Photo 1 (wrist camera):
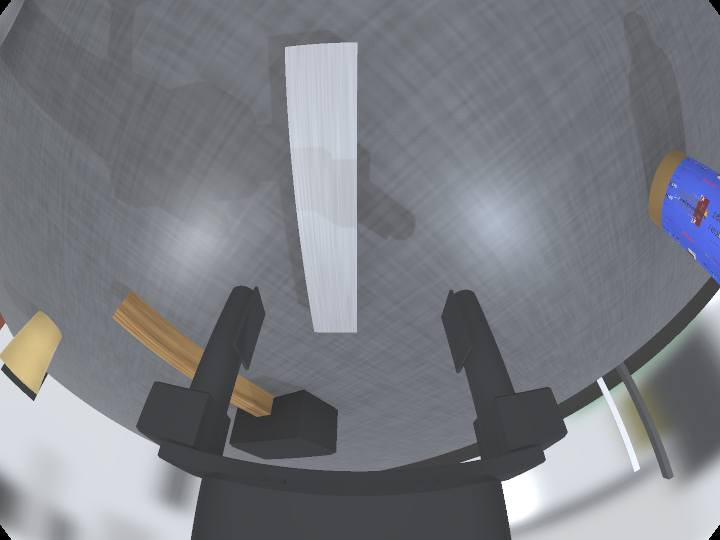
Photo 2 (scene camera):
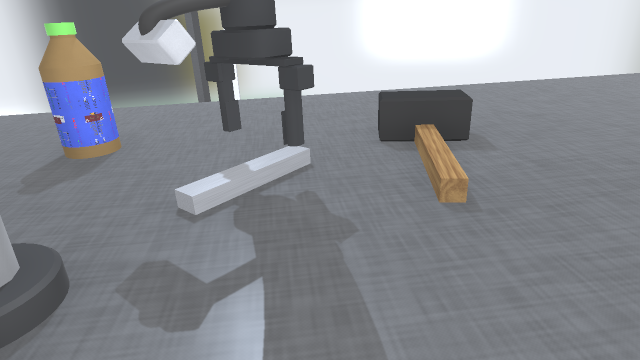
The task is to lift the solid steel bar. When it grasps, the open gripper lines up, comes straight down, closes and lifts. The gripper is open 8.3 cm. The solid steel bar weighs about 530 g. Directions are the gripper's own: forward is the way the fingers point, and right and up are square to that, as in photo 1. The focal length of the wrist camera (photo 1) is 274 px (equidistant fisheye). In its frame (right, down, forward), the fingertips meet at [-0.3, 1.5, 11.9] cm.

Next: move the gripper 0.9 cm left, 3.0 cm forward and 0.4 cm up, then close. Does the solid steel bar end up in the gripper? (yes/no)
yes

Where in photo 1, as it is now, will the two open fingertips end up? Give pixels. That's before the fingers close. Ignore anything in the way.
[260, 256] and [416, 258]

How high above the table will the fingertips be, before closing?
0.9 cm

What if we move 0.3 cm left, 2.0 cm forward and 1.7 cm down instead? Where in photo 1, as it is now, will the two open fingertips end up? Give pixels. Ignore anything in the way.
[272, 297] and [424, 300]

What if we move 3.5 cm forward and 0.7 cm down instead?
[280, 266] and [427, 269]

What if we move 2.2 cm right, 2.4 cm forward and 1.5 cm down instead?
[317, 291] and [464, 293]

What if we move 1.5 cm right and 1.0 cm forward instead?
[297, 287] and [468, 289]
